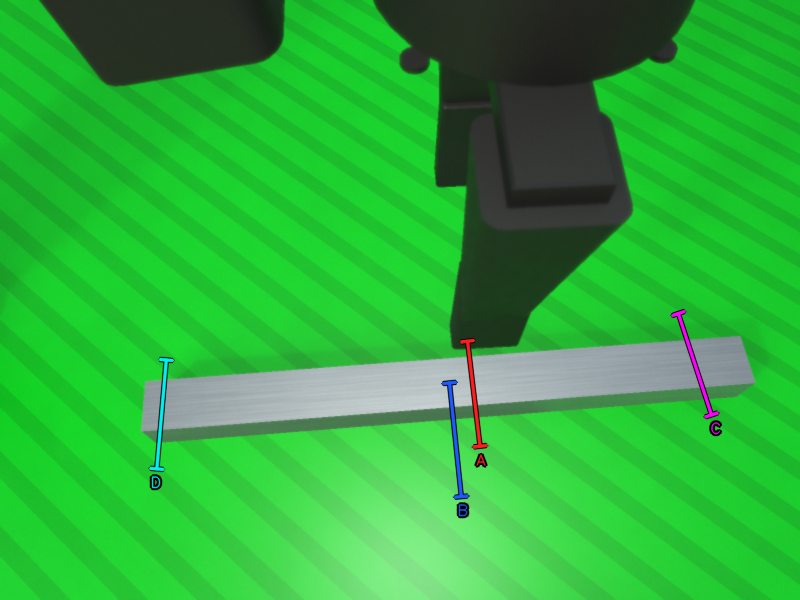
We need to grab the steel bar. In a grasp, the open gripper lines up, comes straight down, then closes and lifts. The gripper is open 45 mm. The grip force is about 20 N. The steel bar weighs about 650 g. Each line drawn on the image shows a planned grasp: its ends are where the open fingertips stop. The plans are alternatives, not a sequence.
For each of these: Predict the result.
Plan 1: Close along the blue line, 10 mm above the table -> A finger hits the steel bar on the way in.
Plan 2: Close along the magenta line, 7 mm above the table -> It swings in the fingers, since they grip too far from its center of mass.
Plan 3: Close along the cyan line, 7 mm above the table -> It swings in the fingers, since they grip too far from its center of mass.
